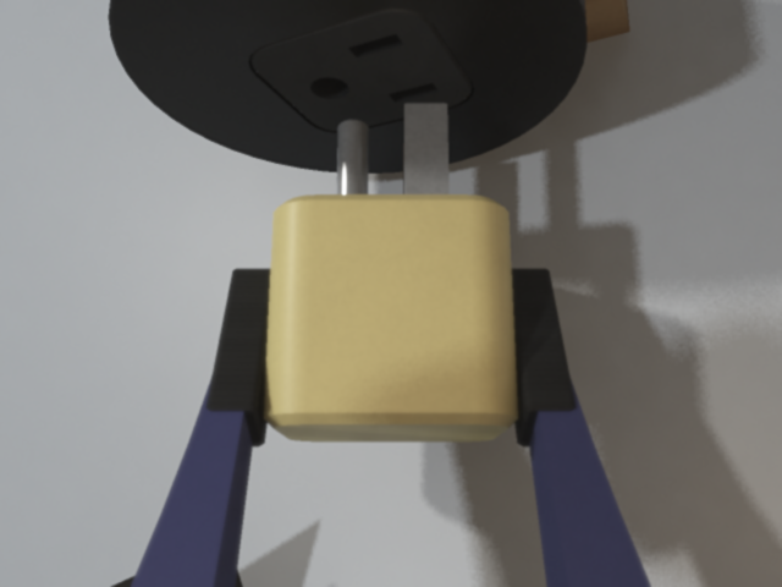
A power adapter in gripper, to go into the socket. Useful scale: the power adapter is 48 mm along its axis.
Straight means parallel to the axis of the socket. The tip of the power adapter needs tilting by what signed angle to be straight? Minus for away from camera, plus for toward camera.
-2°

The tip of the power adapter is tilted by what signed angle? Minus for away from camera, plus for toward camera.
+2°

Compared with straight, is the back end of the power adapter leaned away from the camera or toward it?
Away from the camera

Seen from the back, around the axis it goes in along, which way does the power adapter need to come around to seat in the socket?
Counterclockwise

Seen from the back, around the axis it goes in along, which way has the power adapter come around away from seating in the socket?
Clockwise

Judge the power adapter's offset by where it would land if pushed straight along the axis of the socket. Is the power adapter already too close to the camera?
No

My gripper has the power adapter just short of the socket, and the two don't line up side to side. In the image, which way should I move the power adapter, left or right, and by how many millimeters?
Left, 4.2 mm

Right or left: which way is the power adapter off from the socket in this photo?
It's off to the right.
